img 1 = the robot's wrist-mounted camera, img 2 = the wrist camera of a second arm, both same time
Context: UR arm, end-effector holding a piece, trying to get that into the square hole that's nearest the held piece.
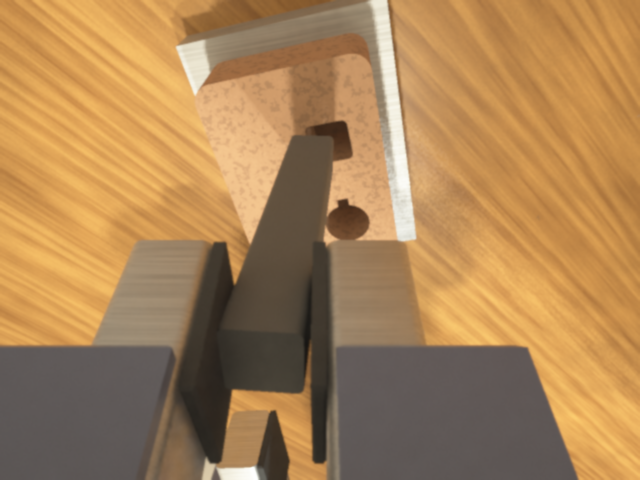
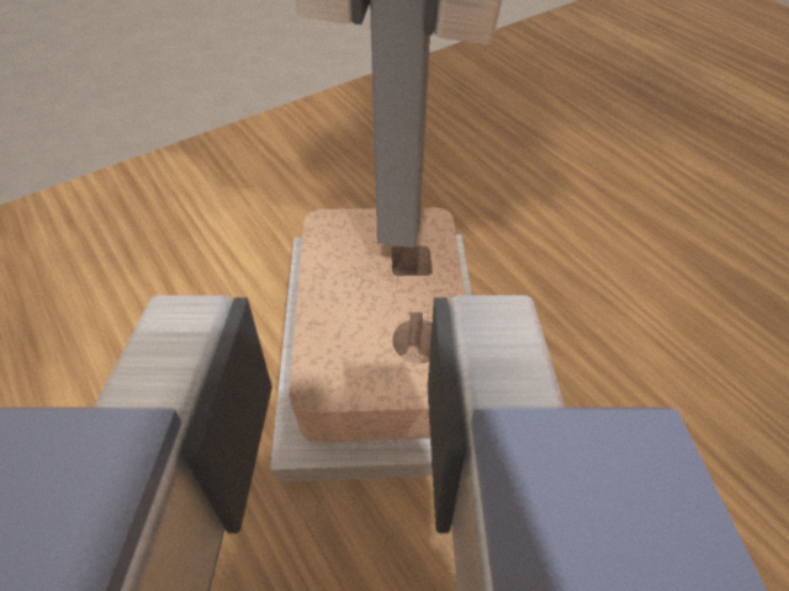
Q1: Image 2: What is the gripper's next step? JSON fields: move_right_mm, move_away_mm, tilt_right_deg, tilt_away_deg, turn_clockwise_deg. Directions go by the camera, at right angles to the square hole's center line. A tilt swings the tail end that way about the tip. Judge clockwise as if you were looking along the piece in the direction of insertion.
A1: {"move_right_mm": 4.8, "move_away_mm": -1.7, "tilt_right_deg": 2, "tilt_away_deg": -6, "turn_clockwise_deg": -13}
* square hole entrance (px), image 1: (329,143)
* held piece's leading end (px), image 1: (312,156)
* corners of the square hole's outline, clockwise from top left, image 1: (303,127), (346,119), (354,158), (313,165)
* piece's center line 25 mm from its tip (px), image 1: (303,192)
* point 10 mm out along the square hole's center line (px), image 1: (328,157)
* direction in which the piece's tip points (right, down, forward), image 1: [0.08, -0.52, 0.85]
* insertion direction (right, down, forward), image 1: [0.04, -0.61, 0.79]
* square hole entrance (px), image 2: (411,260)
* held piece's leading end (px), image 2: (398,232)
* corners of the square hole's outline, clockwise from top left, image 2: (390,246), (429,245), (433,275), (392,276)
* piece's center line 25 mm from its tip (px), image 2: (399,166)
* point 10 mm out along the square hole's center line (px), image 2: (413,240)
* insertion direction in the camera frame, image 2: [-0.02, 0.59, 0.80]
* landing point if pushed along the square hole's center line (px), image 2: (397,255)
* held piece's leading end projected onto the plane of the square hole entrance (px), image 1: (313,139)
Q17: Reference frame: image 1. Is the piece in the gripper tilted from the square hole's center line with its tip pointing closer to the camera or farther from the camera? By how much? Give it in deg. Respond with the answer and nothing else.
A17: 6 degrees farther
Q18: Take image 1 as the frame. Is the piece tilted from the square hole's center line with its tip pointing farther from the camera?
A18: yes
